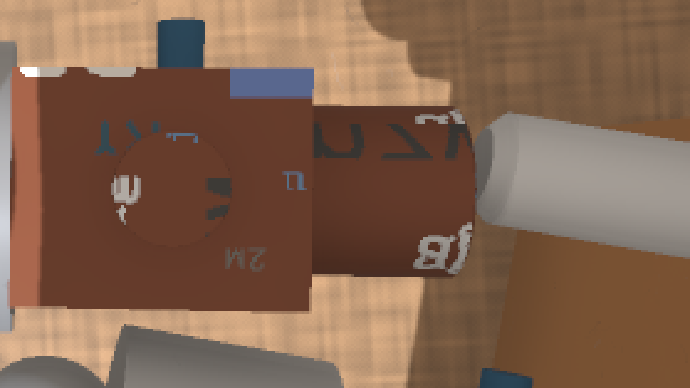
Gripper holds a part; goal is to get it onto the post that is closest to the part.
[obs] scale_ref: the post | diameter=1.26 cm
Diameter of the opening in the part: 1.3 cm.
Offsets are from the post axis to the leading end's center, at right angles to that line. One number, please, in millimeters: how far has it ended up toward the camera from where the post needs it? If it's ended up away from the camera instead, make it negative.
-2.0 mm

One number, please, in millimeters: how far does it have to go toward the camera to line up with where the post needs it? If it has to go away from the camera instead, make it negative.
+2.0 mm

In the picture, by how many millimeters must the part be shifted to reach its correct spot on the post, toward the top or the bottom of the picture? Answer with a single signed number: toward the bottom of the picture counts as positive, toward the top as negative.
-3.5 mm

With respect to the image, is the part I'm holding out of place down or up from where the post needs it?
down

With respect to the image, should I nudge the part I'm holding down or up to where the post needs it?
up

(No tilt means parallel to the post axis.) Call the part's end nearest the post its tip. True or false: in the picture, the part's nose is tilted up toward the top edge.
True

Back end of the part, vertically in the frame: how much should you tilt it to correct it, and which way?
9°, up
